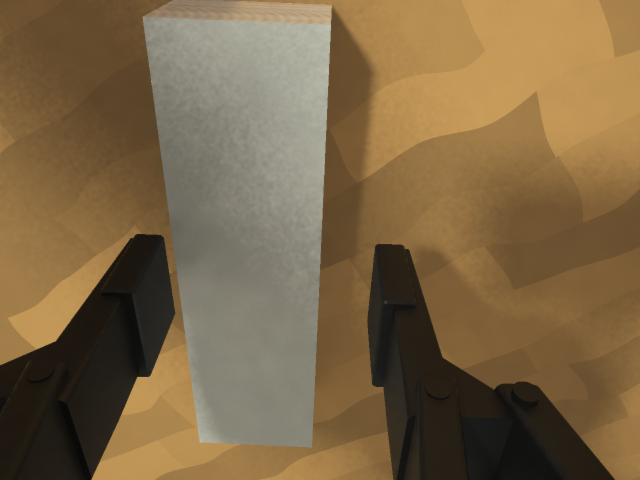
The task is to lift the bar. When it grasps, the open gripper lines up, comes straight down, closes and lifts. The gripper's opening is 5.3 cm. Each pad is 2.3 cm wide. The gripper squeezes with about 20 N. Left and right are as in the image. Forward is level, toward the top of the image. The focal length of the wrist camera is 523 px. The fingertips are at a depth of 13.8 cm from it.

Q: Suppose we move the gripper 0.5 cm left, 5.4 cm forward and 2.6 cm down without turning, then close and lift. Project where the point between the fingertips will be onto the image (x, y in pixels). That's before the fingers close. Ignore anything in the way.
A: (250, 46)

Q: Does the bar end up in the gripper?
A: Yes
